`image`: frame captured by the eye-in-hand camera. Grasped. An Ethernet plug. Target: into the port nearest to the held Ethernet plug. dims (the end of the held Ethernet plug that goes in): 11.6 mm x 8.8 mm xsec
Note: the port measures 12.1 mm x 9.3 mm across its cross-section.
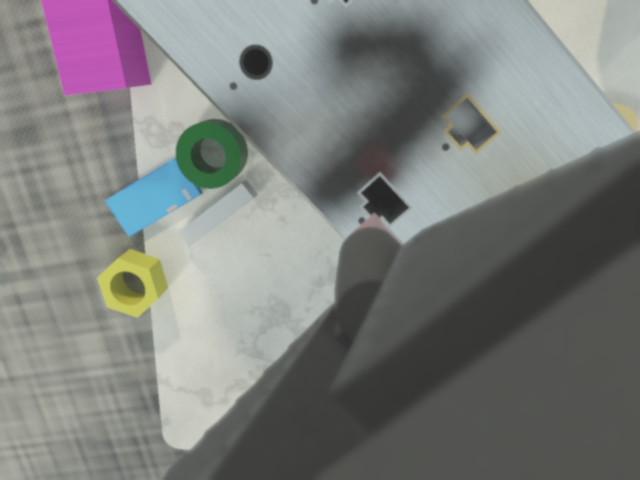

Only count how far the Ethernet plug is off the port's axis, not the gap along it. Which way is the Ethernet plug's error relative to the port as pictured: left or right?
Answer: Left

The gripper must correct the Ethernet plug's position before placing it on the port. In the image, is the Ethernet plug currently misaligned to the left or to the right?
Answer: To the left
